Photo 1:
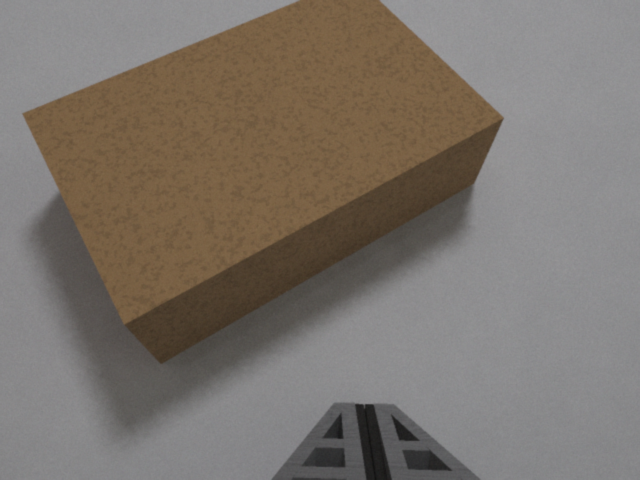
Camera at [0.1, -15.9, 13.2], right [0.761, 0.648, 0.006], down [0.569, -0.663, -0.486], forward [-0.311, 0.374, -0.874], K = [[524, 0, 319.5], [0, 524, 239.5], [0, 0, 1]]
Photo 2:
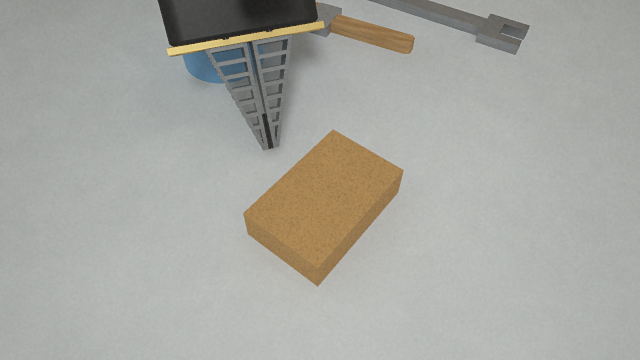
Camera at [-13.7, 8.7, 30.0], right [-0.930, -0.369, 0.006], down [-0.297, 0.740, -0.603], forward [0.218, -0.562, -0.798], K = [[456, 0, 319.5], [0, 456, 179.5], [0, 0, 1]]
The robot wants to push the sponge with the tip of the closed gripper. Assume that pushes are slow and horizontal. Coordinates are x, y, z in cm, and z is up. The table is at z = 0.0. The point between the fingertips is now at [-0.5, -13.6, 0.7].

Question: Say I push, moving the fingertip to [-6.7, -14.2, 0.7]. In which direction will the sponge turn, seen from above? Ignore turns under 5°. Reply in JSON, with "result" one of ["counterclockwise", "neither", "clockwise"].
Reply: {"result": "clockwise"}

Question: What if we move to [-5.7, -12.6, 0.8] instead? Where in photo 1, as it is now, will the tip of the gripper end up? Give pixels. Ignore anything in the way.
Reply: [230, 260]

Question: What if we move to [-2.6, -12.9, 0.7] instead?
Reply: [312, 342]
